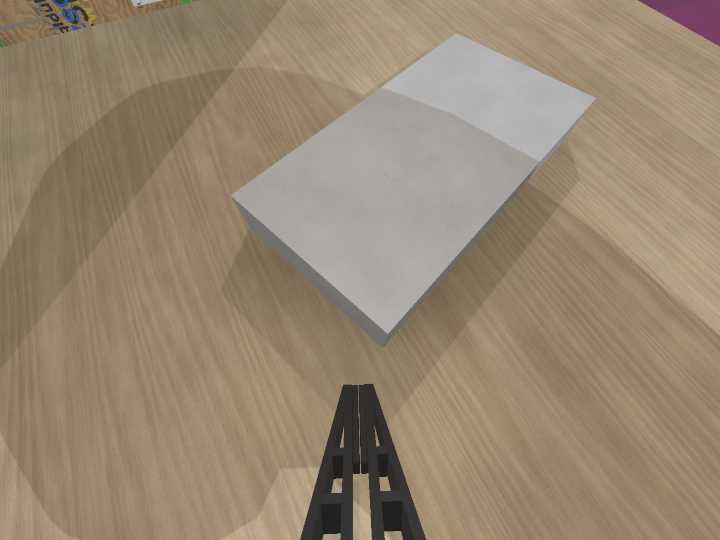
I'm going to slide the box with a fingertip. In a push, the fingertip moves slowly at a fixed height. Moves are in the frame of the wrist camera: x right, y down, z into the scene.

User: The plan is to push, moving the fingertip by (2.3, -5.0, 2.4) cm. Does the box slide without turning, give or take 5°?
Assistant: Yes.
